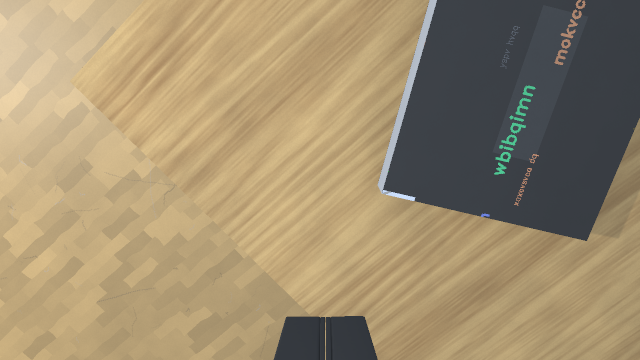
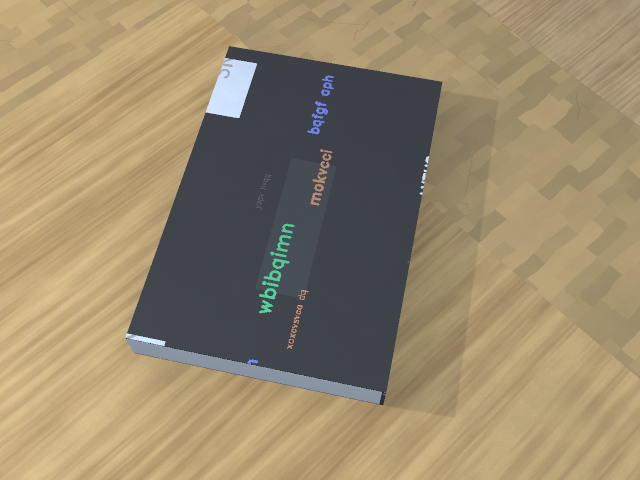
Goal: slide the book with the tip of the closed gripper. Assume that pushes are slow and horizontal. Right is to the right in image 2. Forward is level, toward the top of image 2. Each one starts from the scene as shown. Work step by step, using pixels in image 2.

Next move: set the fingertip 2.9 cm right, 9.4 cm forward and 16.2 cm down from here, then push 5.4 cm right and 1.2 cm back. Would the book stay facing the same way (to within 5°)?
Center of mass: [298, 208]
Path: [136, 177] to [229, 195]
Looking along the push, its line passes 0.2 cm right of the center of mass.
That leaves almost no lever to turn it.
Answer: Yes.

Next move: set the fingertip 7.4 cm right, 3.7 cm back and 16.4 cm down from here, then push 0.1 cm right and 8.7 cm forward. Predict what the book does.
Center of mass: [298, 208]
Path: [199, 401] to [212, 247]
Looking along the push, its line passes 4.7 cm left of the center of mass.
Pushing on the left turns it clockwise.
Answer: It slides, and turns clockwise by about 15° (seen from above).

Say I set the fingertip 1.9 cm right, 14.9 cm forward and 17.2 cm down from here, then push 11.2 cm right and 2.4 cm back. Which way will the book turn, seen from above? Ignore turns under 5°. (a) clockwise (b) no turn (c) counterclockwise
Center of mass: [298, 208]
Path: [134, 110] to [315, 142]
Looking along the push, its line passes 5.1 cm left of the center of mass.
Pushing on the left turns it clockwise.
Answer: a

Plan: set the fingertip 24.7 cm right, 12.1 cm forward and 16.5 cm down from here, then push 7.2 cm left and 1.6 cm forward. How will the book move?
Center of mass: [298, 208]
Path: [511, 141] to [388, 119]
Looking along the push, its line passes 7.2 cm right of the center of mass.
Pushing on the right turns it counterclockwise.
Answer: It slides, and turns counterclockwise by about 15° (seen from above).
